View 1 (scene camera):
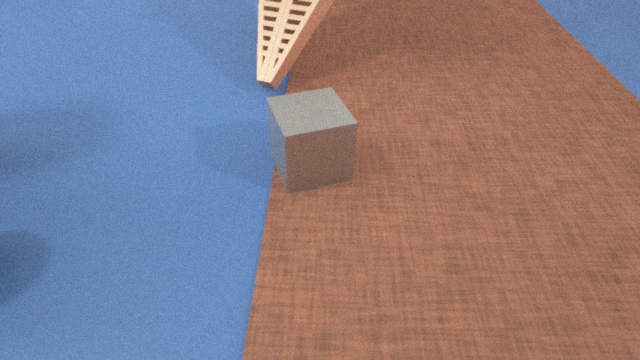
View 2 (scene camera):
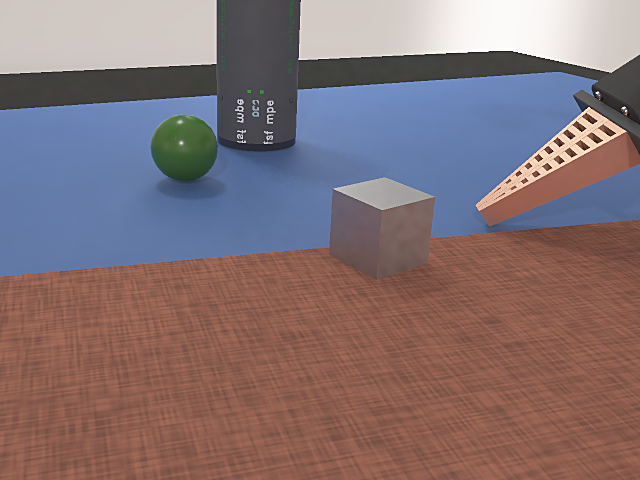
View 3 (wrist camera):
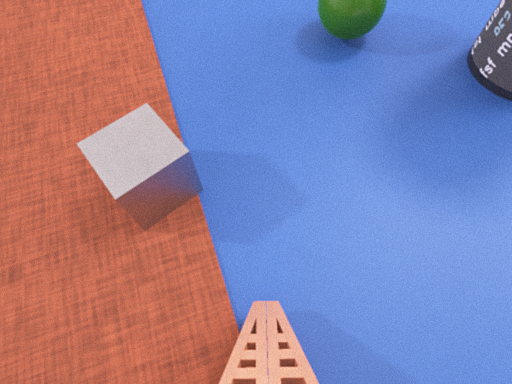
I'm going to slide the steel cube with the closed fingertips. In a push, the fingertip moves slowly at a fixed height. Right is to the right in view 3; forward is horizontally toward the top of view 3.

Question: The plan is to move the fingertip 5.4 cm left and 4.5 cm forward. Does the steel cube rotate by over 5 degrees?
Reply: Yes.

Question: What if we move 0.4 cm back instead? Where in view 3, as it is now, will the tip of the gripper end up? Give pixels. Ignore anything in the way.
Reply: (266, 322)
